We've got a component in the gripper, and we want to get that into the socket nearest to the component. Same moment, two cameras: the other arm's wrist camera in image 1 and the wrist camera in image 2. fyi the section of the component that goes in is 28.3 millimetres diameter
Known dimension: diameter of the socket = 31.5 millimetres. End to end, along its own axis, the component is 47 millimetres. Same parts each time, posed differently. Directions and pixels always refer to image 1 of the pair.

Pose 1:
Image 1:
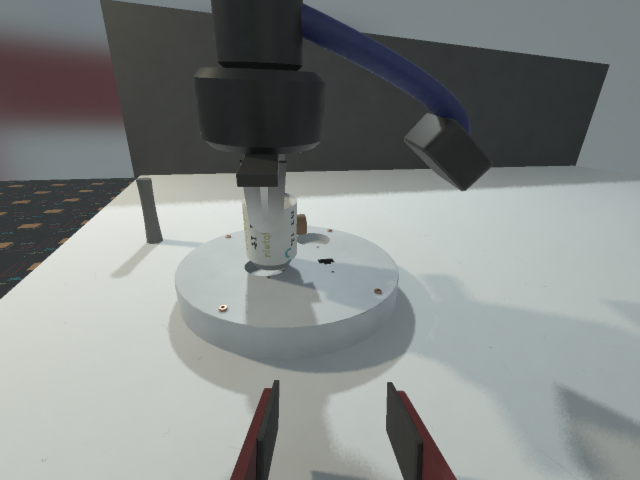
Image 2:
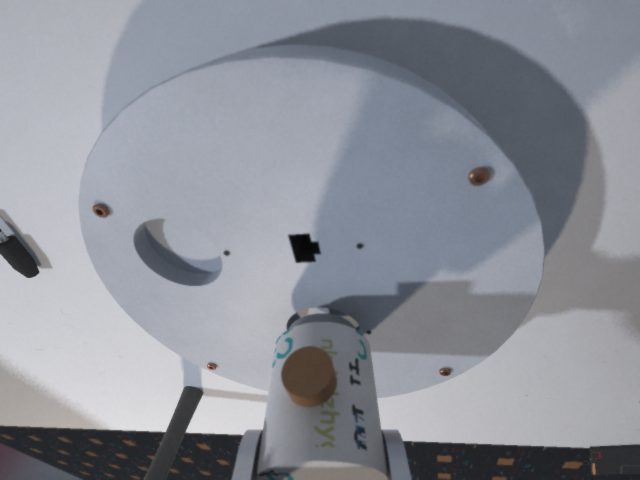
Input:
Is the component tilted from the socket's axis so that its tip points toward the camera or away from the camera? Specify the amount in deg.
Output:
Away, 6 degrees
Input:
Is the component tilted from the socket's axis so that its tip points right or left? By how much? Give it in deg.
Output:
Right, 1 degree
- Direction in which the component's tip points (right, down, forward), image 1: [-0.04, 0.88, 0.47]
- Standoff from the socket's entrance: 4.2 mm

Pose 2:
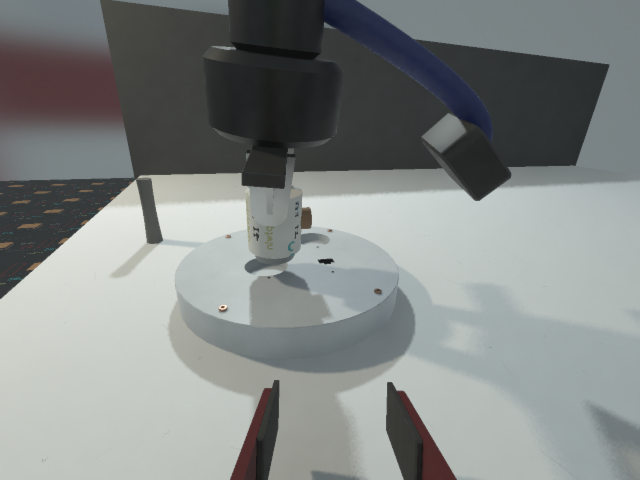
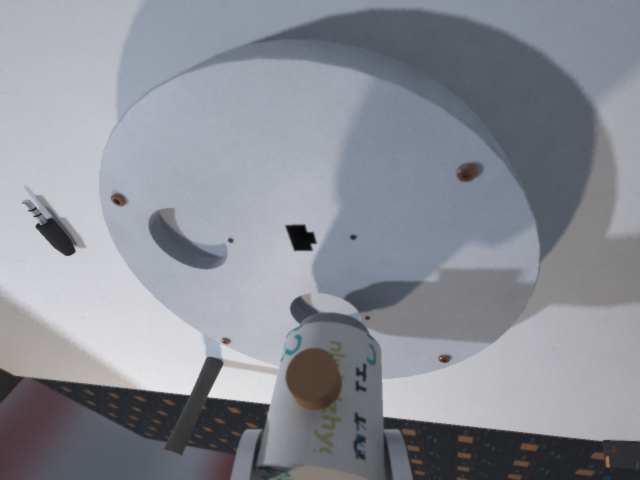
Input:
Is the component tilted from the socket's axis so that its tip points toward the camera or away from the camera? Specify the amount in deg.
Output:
Away, 4 degrees
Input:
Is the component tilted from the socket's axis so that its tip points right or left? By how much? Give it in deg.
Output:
Left, 1 degree
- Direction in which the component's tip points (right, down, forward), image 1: [-0.05, 0.90, 0.43]
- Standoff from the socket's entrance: 11.4 mm

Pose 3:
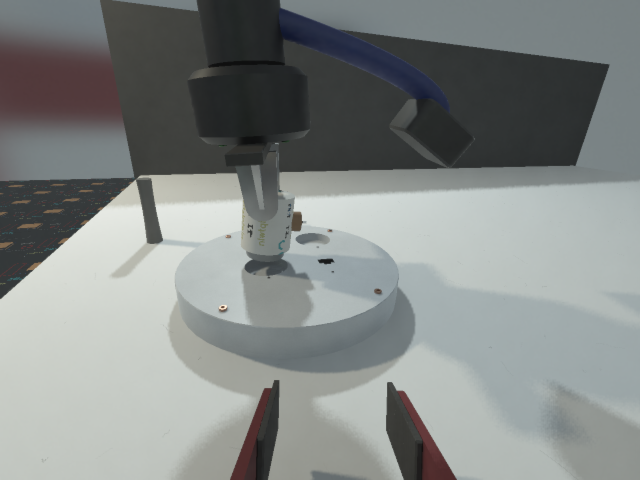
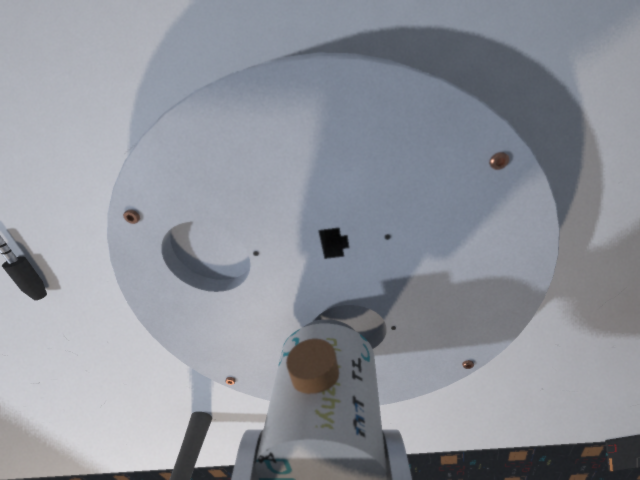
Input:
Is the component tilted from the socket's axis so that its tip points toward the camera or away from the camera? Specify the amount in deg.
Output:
Toward, 1 degree
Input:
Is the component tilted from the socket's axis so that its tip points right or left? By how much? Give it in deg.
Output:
Left, 6 degrees
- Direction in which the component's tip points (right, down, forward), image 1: [-0.13, 0.93, 0.33]
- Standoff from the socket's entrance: 5.3 mm

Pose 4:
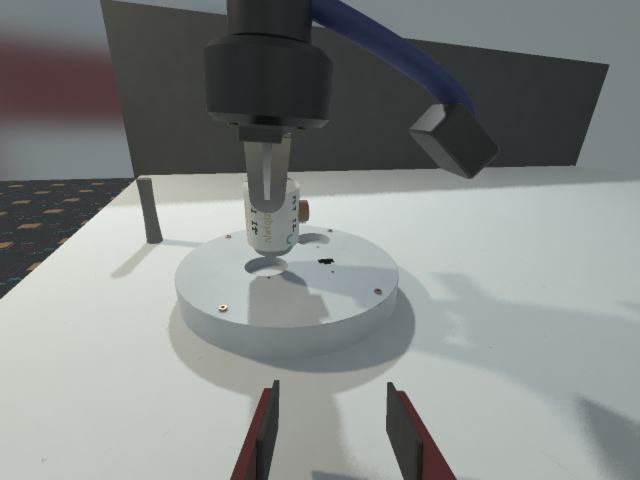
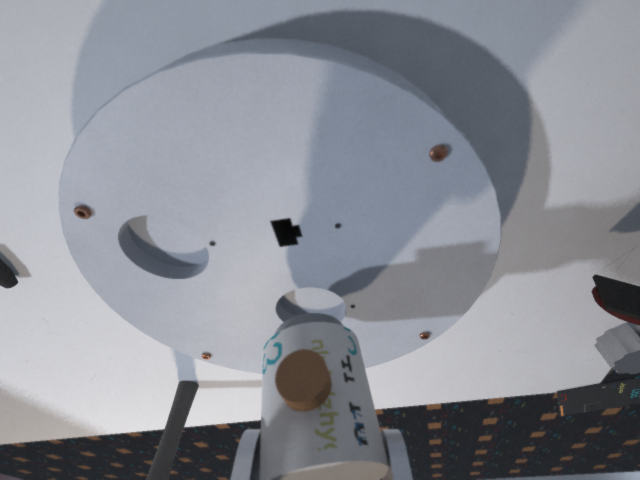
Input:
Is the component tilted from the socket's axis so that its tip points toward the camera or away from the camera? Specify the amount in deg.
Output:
Away, 7 degrees
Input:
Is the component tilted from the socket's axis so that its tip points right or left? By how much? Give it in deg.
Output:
0 degrees
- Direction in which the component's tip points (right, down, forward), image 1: [-0.05, 0.87, 0.49]
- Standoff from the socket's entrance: 15.0 mm
